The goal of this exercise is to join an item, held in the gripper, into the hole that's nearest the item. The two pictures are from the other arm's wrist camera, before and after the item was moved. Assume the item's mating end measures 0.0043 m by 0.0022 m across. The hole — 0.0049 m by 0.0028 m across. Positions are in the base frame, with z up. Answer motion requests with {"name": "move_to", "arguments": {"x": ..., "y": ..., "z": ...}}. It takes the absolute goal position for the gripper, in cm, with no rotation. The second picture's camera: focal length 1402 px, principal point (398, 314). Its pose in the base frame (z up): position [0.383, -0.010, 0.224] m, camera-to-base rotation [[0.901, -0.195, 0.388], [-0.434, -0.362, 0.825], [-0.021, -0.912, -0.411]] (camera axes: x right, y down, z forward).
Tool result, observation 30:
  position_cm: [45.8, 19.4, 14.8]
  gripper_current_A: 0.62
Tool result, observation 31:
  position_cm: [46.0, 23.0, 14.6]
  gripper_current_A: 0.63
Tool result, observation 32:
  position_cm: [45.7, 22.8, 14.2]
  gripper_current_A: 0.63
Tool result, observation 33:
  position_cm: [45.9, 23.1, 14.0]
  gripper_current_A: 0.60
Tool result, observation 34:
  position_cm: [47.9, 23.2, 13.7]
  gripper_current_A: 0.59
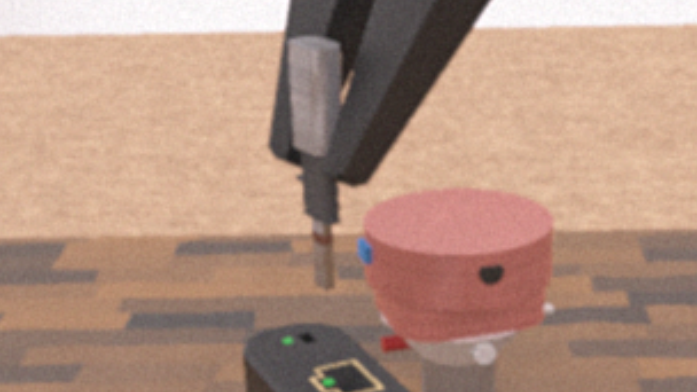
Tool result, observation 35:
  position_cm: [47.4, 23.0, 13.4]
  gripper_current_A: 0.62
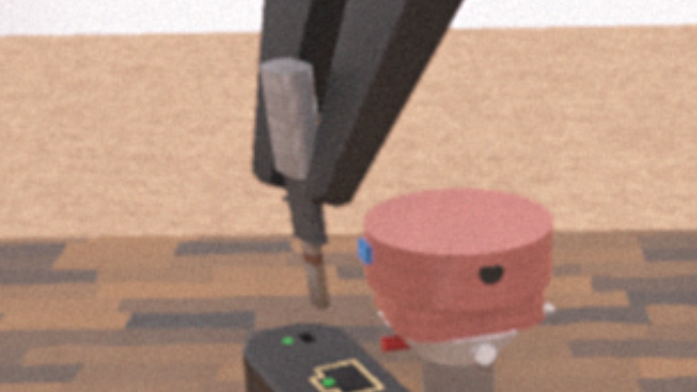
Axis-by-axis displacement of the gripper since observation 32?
[1.7, 0.2, -0.8]
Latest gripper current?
0.62 A
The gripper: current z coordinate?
13.4 cm
